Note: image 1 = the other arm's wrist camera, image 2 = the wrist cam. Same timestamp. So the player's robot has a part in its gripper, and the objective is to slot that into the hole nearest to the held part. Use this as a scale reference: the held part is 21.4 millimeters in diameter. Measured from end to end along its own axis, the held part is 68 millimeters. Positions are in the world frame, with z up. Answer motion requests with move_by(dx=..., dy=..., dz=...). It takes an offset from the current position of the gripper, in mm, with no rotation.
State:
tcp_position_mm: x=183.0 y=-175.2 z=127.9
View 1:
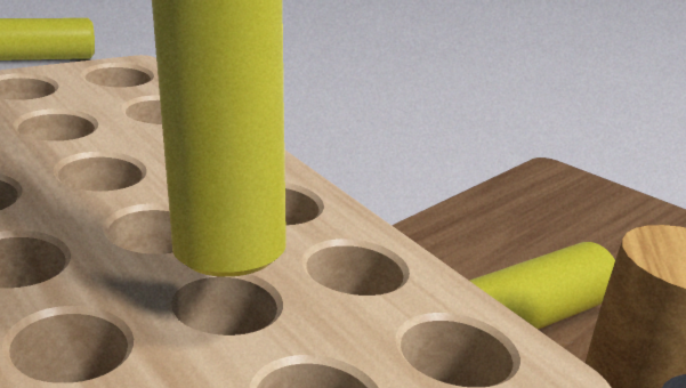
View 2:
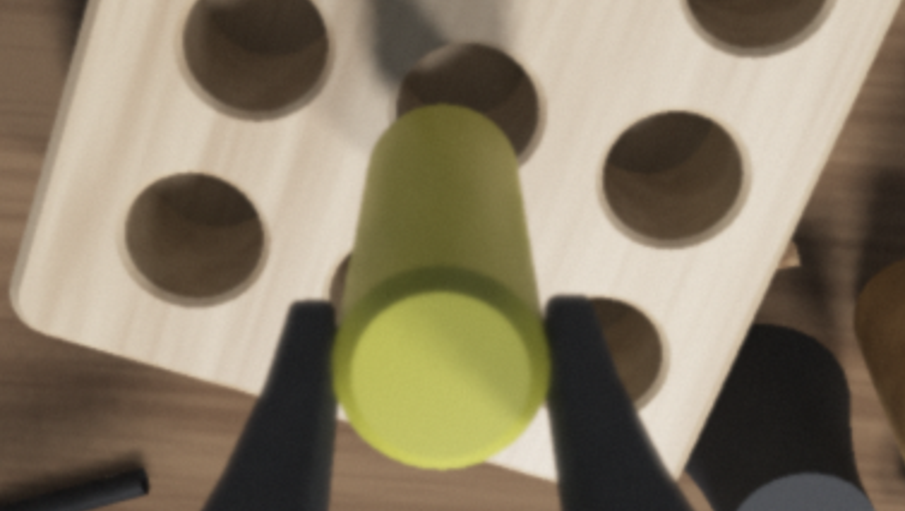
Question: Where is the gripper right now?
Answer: x=183.0 y=-175.2 z=127.9
